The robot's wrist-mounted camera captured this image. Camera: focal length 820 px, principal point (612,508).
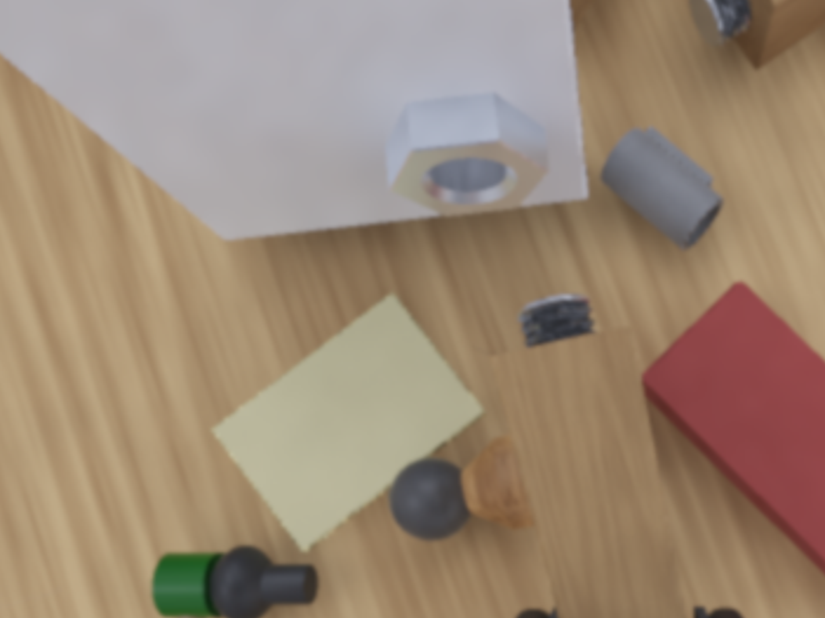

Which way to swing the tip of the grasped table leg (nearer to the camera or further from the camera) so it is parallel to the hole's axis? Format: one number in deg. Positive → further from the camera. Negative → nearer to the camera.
4

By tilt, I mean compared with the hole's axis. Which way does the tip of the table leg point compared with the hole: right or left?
Left

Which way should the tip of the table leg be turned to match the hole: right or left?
Right

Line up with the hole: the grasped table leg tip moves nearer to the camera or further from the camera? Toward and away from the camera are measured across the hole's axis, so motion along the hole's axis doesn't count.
further

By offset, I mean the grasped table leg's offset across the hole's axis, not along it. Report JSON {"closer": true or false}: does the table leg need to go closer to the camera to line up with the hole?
{"closer": false}

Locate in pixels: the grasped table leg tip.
(553,305)

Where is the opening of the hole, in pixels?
(469,182)

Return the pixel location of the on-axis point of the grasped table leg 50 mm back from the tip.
(606,540)

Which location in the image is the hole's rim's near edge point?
(465,162)

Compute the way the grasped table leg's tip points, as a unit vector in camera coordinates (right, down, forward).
[-0.22, -0.98, -0.01]

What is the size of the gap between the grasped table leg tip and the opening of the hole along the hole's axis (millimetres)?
29.5 mm

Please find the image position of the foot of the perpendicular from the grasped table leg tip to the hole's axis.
(483,316)

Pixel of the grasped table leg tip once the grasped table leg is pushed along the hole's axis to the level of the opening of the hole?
(538,169)
